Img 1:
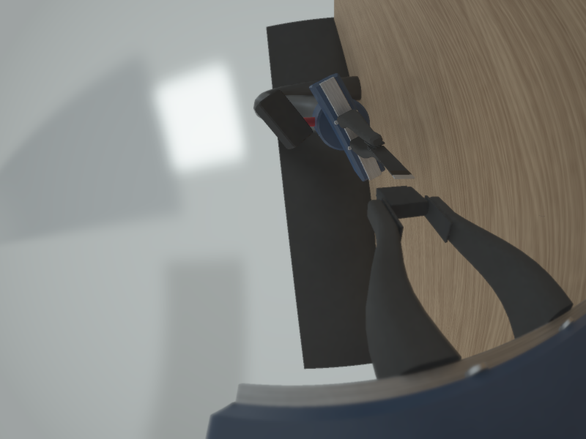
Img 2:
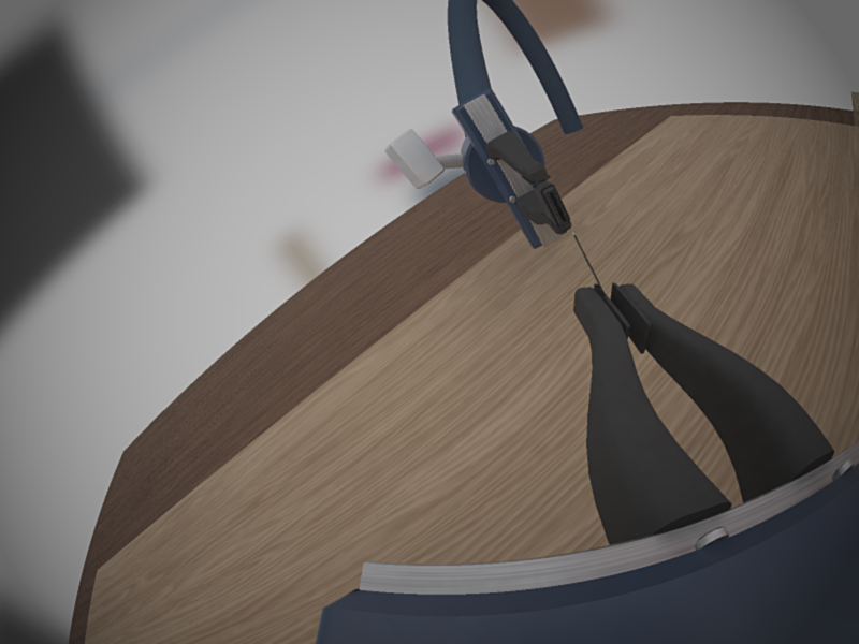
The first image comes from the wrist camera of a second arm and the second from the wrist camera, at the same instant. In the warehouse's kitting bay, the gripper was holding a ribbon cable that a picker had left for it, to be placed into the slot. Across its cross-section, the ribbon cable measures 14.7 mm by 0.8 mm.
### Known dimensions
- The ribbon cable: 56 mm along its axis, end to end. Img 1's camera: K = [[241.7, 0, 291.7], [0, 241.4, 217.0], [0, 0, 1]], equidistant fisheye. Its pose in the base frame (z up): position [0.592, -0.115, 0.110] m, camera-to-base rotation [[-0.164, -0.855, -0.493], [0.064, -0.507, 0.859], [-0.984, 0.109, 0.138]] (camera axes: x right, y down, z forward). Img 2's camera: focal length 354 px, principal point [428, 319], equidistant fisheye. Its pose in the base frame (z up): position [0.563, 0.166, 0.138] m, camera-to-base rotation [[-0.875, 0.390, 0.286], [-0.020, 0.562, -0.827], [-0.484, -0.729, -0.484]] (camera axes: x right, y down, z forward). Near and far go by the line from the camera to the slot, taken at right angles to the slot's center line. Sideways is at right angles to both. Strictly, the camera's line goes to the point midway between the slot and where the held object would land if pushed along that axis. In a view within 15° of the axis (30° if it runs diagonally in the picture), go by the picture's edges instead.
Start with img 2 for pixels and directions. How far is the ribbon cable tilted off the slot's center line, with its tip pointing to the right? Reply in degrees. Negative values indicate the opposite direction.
7

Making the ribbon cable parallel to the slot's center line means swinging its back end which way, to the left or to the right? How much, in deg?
7° right

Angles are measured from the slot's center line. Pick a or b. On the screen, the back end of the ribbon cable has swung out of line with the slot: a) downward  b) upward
a

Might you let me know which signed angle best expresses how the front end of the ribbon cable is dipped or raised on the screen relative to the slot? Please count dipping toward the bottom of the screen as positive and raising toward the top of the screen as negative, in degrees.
-4°

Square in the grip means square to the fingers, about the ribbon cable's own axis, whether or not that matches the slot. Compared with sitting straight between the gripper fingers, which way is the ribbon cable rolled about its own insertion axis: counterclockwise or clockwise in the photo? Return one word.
counterclockwise

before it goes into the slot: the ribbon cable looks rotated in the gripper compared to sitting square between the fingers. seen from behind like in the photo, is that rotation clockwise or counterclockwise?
counterclockwise

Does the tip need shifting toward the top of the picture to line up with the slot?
Yes
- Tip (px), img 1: [405, 178]
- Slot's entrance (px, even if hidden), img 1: [391, 190]
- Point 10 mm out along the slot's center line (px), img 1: [384, 184]
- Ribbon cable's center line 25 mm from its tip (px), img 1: [390, 161]
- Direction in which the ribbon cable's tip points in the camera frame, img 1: [0.06, 0.61, -0.79]
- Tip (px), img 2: [579, 245]
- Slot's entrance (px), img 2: [558, 207]
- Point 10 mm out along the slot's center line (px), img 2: [564, 212]
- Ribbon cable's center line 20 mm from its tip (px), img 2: [588, 262]
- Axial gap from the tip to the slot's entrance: 14.4 mm
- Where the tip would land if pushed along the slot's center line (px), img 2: [570, 236]
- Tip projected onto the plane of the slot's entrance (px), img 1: [415, 187]

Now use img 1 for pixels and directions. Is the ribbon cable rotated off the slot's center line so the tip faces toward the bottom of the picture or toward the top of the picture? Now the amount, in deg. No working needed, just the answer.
6° down
